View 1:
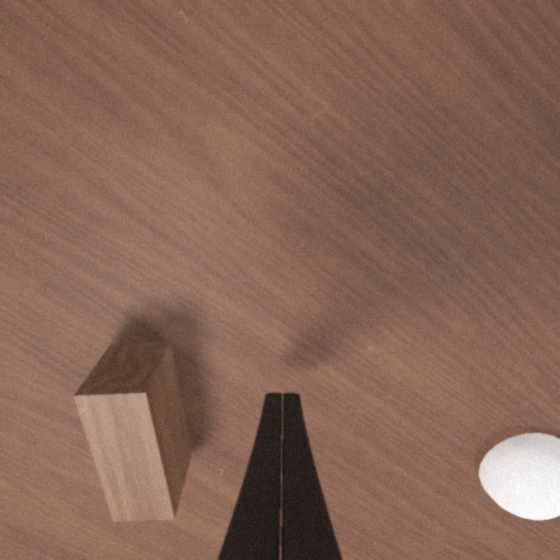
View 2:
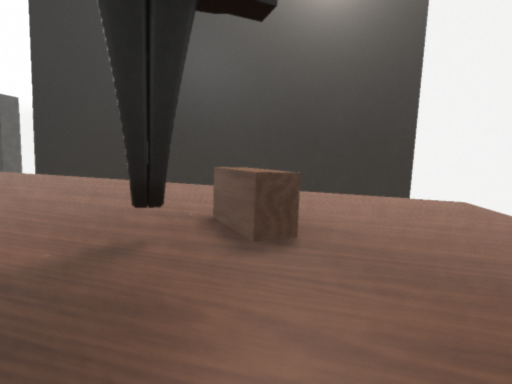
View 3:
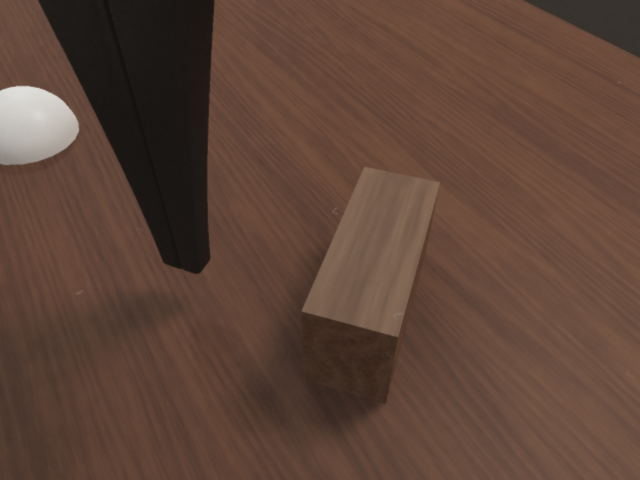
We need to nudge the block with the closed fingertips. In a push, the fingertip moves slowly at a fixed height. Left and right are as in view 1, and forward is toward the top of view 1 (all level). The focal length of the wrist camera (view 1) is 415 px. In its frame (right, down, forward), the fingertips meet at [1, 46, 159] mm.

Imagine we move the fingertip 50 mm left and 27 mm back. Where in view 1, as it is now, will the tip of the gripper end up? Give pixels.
[160, 450]

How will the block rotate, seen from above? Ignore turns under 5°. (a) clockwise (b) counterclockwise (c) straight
a
